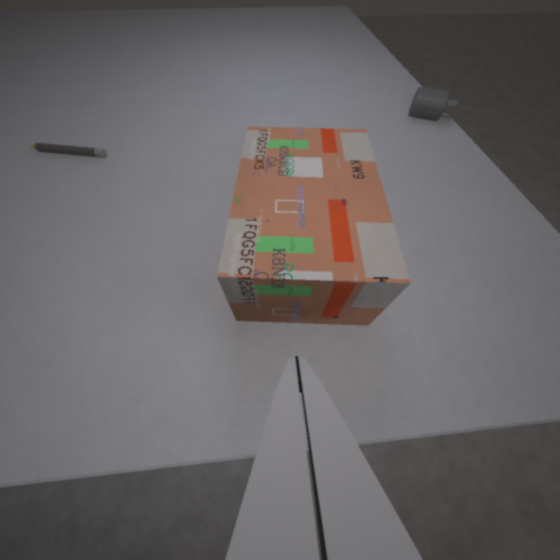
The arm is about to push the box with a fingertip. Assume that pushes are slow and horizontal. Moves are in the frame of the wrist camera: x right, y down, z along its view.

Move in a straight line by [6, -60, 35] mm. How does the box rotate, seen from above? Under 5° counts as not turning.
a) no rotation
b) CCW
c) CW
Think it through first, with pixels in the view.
The push goes from [296, 360] to [301, 259].
In the view, it goes mostly up.
The center of mass is at [304, 220]. Projected to the push's height, it's at [307, 198].
The push's line passes through the center of mass.
Pushing up, through the center of mass, slides it with almost no turn.
Answer: a

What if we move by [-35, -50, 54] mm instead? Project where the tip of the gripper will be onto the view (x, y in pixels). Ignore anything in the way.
[247, 273]

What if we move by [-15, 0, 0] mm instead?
[269, 360]

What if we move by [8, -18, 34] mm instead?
[304, 318]

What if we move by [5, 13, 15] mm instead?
[302, 372]
